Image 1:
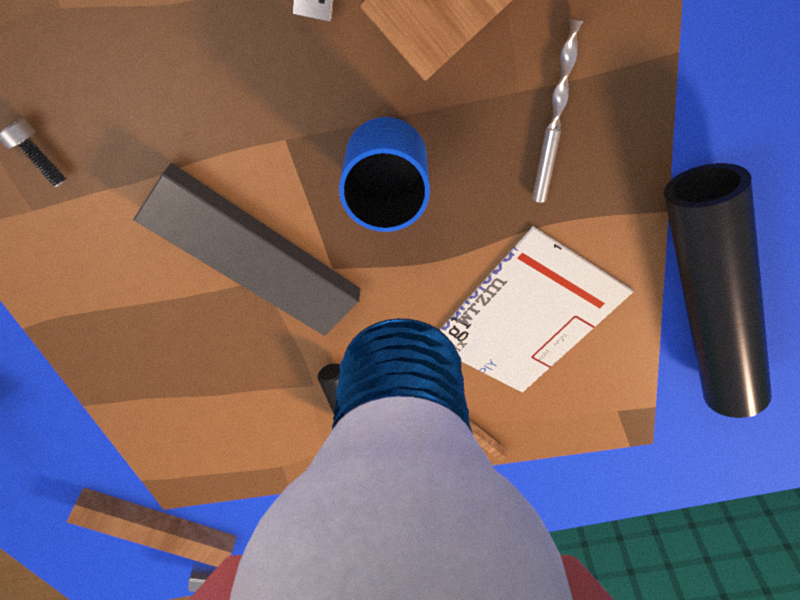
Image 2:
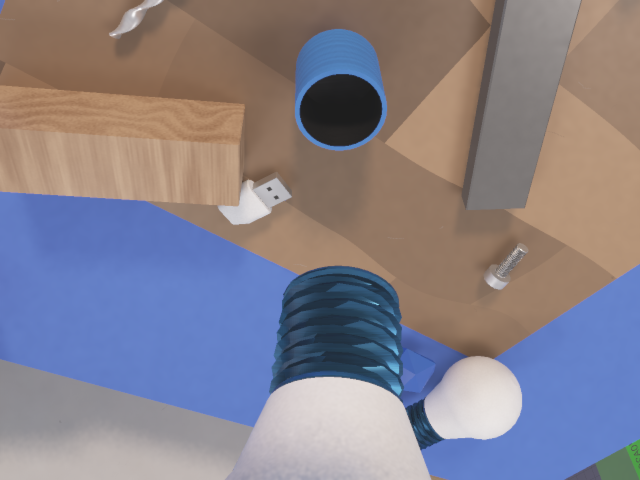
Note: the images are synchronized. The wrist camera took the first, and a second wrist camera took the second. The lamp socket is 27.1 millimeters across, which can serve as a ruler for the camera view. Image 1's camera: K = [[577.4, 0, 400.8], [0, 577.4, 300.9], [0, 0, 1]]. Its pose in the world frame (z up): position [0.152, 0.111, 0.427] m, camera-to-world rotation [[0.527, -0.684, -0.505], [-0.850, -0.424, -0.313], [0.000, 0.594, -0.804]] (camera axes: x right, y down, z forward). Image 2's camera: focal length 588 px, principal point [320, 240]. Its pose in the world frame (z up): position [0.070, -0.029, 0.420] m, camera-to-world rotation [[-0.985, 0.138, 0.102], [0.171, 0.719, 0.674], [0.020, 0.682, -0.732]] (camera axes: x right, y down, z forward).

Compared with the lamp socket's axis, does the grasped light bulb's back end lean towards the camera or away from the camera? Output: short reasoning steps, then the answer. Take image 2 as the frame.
If it were straight, the grasped light bulb would be seen about 49° from end-on
It's seen about 53° from end-on
Its back end leans 53 - 49 = 4° away from the camera, so its leading end points towards the camera
=> away
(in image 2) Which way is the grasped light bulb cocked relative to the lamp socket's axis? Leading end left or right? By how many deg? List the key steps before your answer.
Leading end at [341, 300]
30 mm back along its center line: [334, 433]
If it were straight, that would be at [348, 427]
The difference has a component of 15.1 px left
At about 5.53 px/mm, that's 15.1 / 5.53 = 2.7 mm
Its back end leans asin(2.7 / 30) = 5° that way, so its leading end points right
=> 5° right
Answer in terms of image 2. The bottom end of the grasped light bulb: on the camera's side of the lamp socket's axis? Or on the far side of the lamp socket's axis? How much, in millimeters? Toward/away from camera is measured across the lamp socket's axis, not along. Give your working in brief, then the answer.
Image 2: leading end at [341, 300], lamp socket at [340, 111]
Image 1: leading end at [401, 366], lamp socket at [384, 192]
Let g be the gap along the axis, d the offset away from image 2's camera, and s the offset to the right in image 2
s ≈ -3.6 mm
In image 2 it looks 39.8 mm out along the axis: 0.51 g + 0.86 d + 0.02 s = 39.8
In image 1 it looks 36.3 mm out along the axis: 0.43 g - 0.49 d + 0.75 s = 36.3
Solving: g = 85.6 mm, d = -4.4 mm
=> 4.4 mm to the camera's side
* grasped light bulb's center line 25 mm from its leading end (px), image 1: [401, 450]
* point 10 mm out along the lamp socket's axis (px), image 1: [383, 205]
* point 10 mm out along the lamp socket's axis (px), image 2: [342, 128]
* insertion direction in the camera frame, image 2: [-0.02, -0.68, 0.73]
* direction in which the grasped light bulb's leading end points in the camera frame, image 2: [0.07, -0.73, 0.68]
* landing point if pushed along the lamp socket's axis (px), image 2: [329, 101]
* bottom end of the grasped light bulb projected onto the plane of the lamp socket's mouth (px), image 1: [401, 191]
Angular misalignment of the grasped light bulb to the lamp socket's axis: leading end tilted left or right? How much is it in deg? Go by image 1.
0°
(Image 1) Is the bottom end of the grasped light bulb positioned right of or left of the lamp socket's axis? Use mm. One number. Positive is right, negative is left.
5.5
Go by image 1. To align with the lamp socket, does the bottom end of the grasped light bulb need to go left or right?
left
